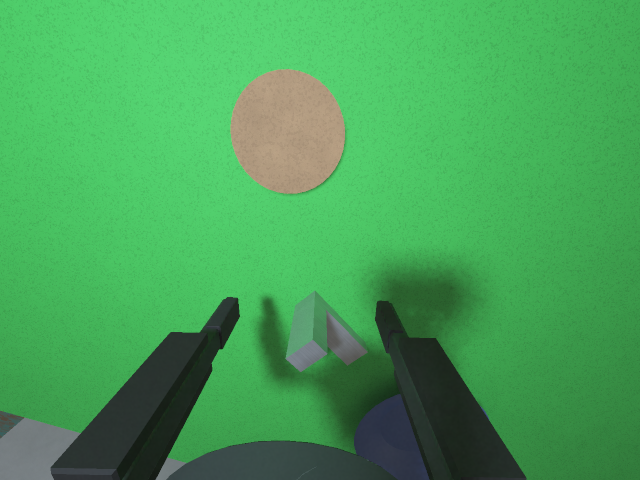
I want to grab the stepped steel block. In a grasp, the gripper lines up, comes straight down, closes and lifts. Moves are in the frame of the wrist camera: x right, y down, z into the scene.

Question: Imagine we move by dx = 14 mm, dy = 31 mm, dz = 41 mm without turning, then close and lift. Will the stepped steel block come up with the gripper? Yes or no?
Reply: Yes

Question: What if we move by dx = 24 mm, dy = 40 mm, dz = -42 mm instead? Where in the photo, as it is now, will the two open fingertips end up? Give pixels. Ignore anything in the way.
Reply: (256, 398) and (434, 402)

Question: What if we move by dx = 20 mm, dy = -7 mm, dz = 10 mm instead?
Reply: (269, 295) and (398, 298)

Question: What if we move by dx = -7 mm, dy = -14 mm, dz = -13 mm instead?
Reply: (222, 292) and (369, 296)
